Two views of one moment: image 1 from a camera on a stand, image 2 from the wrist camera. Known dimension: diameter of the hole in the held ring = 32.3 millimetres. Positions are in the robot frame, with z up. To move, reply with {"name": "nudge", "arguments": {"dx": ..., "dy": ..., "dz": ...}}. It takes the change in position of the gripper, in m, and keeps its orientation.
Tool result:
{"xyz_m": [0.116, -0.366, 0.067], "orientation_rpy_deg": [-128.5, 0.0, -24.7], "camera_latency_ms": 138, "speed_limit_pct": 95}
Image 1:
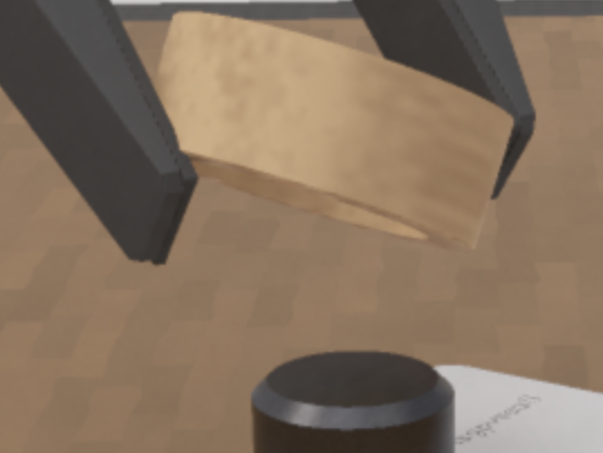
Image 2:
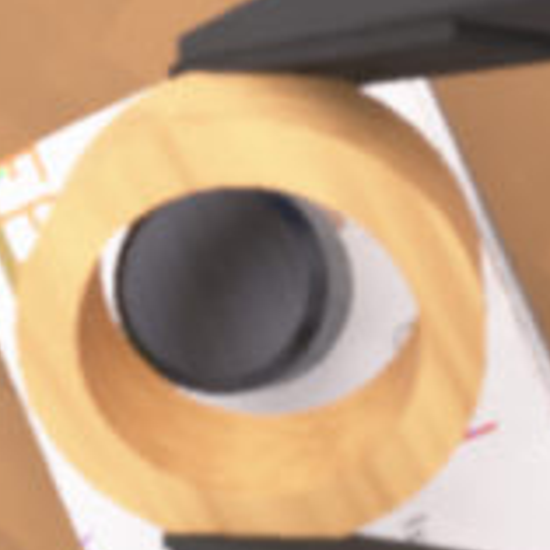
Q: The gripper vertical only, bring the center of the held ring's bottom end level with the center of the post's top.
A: {"name": "nudge", "arguments": {"dx": 0.000, "dy": 0.000, "dz": -0.021}}
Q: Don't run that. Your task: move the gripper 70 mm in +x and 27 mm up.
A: {"name": "nudge", "arguments": {"dx": 0.070, "dy": 0.000, "dz": 0.027}}
